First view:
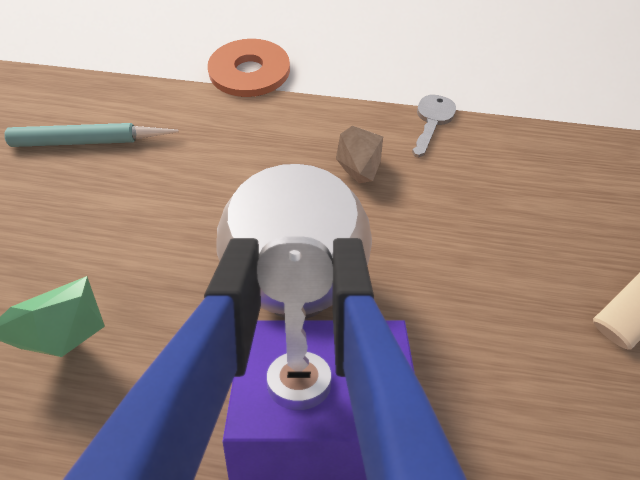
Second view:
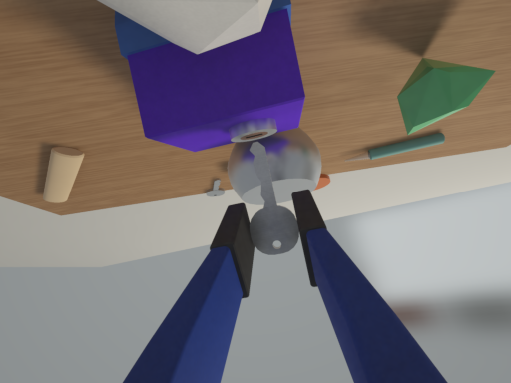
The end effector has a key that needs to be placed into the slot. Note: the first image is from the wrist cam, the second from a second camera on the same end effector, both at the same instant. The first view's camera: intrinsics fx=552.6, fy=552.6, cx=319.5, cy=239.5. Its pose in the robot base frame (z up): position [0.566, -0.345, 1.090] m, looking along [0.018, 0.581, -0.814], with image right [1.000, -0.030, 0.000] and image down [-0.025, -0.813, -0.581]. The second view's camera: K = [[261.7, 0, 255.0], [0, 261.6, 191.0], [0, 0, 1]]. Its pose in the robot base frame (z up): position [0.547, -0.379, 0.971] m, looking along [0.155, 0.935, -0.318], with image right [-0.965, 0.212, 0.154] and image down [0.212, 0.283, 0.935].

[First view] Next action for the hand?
It's lined up and straight, so slide it straight in.
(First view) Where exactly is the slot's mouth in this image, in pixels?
(298, 374)
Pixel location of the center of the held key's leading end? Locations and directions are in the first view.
(298, 368)
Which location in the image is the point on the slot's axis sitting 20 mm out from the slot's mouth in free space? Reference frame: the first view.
(297, 332)
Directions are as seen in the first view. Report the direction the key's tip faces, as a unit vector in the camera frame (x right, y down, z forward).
[0.00, 0.82, 0.57]
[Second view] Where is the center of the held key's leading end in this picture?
(255, 142)
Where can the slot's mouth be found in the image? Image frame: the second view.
(254, 135)
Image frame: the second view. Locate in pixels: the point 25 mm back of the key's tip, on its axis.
(266, 194)
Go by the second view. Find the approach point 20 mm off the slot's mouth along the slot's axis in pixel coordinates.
(263, 177)
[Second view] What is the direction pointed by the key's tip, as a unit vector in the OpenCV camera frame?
[-0.21, -0.98, -0.02]
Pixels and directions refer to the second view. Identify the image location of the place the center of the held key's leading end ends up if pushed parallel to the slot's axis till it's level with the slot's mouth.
(254, 135)
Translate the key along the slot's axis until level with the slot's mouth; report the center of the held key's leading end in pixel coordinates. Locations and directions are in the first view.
(298, 375)
